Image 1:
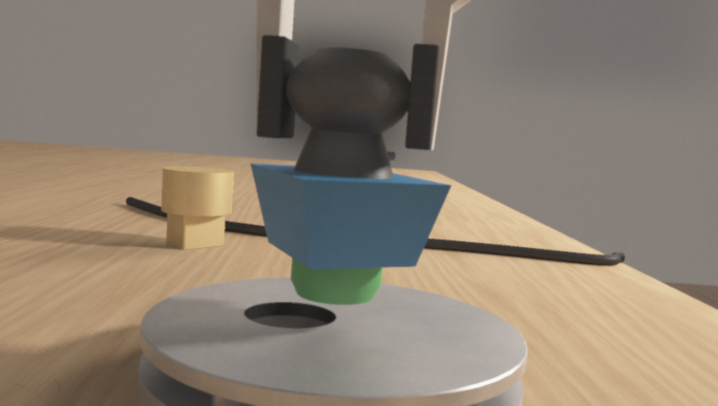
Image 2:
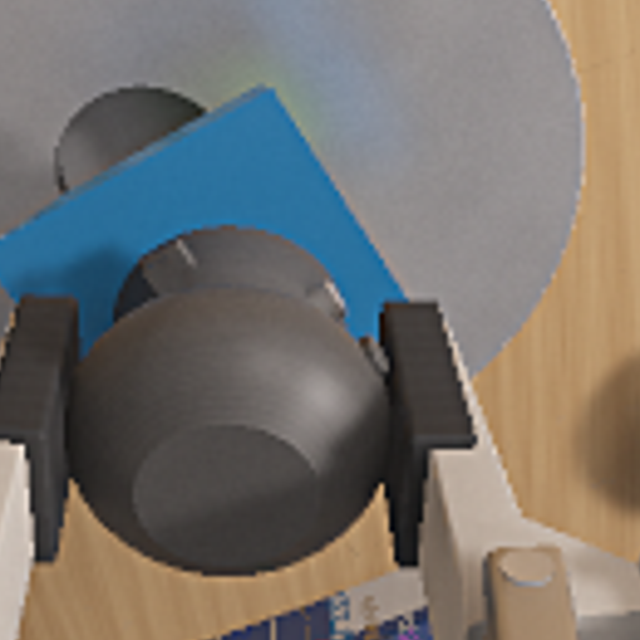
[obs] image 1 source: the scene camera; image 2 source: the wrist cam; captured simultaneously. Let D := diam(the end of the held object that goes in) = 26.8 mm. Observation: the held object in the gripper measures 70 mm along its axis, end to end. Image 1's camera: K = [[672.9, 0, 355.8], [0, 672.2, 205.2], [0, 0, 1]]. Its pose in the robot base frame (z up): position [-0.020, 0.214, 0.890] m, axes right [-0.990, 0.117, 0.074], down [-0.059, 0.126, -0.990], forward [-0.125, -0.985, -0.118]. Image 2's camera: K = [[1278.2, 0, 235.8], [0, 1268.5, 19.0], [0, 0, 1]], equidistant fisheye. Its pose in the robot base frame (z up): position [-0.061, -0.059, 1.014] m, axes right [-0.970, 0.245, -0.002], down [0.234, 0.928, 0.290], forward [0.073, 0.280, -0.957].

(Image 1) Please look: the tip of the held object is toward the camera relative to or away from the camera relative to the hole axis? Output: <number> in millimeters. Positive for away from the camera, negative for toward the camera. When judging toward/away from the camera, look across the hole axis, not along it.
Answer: -4.9
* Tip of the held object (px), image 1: [335, 294]
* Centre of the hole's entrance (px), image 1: [290, 314]
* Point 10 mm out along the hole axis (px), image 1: [292, 282]
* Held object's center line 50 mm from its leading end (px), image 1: [347, 124]
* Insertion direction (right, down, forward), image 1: [-0.07, 0.99, 0.12]
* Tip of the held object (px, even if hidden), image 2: [230, 207]
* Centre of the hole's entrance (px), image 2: [144, 169]
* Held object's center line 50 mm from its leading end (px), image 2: [228, 390]
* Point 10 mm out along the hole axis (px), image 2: [139, 196]
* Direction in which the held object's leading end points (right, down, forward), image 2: [0.00, -0.29, 0.96]
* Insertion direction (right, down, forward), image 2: [0.00, -0.29, 0.96]
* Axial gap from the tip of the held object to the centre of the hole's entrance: 8.2 mm
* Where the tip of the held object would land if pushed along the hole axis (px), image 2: [231, 184]
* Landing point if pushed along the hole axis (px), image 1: [333, 321]
